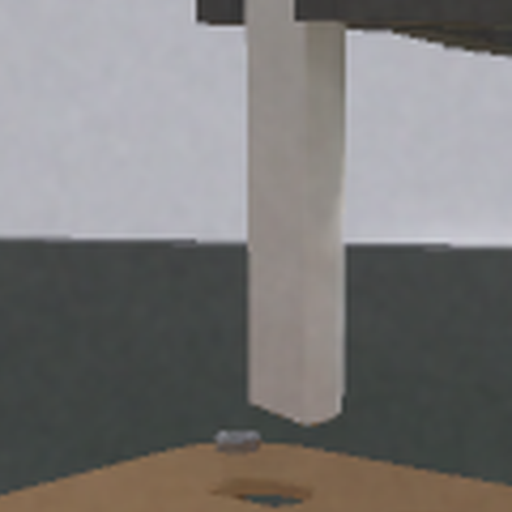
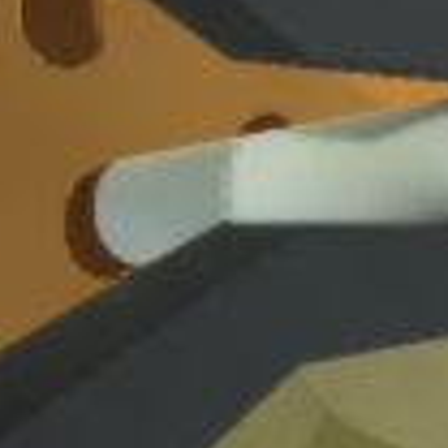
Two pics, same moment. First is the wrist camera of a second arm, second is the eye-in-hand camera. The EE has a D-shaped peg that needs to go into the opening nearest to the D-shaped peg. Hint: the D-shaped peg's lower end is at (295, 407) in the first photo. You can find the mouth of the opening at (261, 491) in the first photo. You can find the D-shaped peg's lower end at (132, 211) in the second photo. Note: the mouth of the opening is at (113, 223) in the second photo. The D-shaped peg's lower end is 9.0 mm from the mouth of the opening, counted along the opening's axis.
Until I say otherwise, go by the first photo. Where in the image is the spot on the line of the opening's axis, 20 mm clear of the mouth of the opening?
(263, 302)

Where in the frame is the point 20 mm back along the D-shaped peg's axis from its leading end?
(295, 223)

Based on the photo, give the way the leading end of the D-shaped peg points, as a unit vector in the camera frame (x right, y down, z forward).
[-0.01, 0.94, 0.34]

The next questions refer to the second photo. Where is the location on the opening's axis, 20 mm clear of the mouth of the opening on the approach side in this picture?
(221, 239)

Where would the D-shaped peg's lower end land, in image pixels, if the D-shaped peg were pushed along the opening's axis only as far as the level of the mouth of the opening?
(87, 205)

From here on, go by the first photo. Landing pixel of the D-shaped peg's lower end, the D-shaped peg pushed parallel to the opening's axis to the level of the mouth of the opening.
(294, 491)

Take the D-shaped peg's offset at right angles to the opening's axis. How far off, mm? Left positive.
-3 mm

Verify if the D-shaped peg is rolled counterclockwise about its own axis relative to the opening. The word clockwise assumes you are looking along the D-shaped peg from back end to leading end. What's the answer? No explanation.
No

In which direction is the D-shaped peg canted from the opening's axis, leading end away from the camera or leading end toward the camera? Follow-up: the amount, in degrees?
12° away

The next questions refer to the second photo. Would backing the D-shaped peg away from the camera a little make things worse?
No

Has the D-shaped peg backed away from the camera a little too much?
No

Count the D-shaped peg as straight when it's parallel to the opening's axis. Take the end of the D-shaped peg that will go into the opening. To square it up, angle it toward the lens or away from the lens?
Away from the lens

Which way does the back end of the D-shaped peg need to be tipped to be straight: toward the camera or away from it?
The back end needs to be tipped toward the camera.
